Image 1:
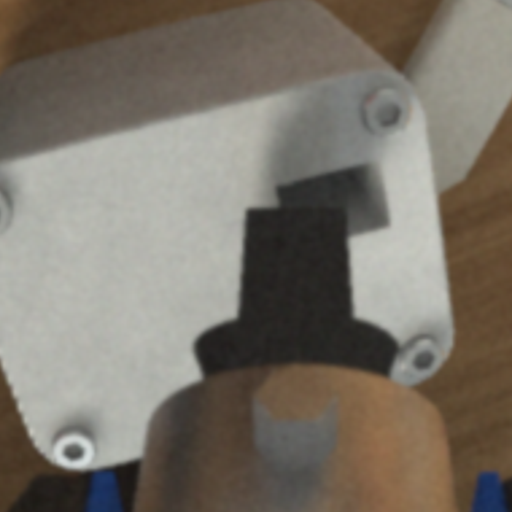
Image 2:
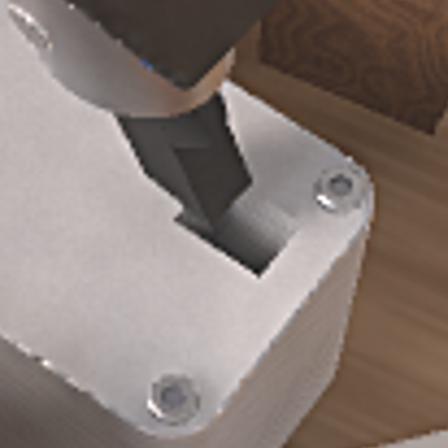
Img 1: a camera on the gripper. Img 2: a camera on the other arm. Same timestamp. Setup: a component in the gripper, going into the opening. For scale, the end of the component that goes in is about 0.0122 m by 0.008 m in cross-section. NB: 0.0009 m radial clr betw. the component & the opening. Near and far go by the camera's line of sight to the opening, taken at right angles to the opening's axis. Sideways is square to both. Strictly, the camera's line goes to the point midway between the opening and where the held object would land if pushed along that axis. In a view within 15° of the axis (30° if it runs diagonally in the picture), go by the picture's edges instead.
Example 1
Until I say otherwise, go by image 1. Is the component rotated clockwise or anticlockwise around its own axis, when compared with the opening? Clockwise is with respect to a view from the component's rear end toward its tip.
Clockwise
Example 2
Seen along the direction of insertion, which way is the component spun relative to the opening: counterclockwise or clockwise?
It's spun clockwise.
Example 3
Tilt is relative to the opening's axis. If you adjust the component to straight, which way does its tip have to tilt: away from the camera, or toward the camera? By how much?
Away from the camera, 5 degrees
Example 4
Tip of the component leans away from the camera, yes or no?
No
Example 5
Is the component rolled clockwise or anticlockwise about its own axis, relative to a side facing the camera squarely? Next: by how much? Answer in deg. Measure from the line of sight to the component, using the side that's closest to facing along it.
0°
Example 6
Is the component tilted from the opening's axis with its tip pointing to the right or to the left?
Right
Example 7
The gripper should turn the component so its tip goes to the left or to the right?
So the tip goes to the left.
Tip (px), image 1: (296, 233)
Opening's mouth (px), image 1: (334, 206)
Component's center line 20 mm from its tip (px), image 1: (295, 341)
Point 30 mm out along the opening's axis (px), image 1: (402, 321)
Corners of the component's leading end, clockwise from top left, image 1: (248, 208), (343, 208), (342, 258), (249, 258)
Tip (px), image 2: (200, 181)
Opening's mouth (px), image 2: (237, 222)
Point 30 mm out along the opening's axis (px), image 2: (249, 93)
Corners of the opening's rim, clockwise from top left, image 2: (216, 167), (302, 223), (259, 277), (172, 220)
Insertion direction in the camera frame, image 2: [-0.01, 0.30, 0.96]
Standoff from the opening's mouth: 4 mm
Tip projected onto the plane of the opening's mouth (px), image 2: (199, 198)
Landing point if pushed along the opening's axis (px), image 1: (289, 219)
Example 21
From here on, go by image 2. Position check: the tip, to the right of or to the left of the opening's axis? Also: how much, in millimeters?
5 mm left
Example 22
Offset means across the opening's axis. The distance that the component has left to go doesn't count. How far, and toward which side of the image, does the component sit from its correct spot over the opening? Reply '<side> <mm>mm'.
left 5mm
